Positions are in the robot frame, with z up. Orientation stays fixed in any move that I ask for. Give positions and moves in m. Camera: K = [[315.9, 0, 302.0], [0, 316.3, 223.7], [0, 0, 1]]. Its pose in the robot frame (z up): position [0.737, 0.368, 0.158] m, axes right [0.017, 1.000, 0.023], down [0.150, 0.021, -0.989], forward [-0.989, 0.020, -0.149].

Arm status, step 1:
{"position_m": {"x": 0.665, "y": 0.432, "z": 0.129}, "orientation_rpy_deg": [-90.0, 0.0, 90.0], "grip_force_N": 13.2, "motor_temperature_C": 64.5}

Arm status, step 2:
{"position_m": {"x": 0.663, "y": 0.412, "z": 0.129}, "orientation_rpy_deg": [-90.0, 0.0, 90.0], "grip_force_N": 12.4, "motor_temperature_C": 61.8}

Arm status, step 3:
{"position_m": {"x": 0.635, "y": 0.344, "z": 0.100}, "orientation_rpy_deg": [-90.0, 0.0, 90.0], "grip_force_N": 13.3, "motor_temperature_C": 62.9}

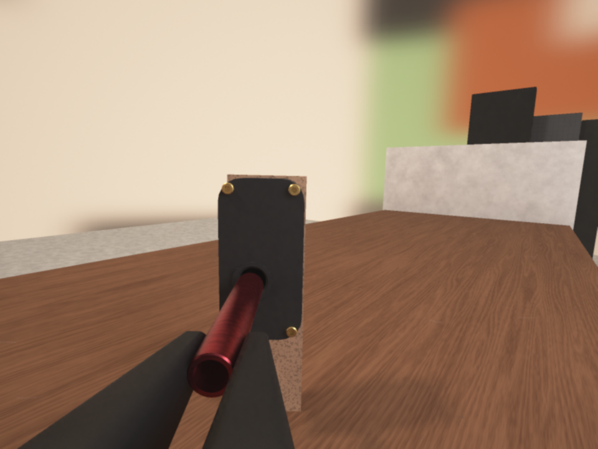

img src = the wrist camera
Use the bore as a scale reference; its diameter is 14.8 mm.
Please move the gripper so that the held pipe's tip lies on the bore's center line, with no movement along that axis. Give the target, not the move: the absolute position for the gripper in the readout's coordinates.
{"x": 0.635, "y": 0.344, "z": 0.100}

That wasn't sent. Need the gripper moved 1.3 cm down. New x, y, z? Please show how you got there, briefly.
Now at {"x": 0.635, "y": 0.344, "z": 0.100}
Move by {"x": 0.000, "y": 0.000, "z": -0.013}
x: 0.635 + 0.000 = 0.635
y: 0.344 + 0.000 = 0.344
z: 0.100 - 0.013 = 0.087
Final answer: {"x": 0.635, "y": 0.344, "z": 0.087}

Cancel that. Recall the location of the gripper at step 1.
{"x": 0.665, "y": 0.432, "z": 0.129}
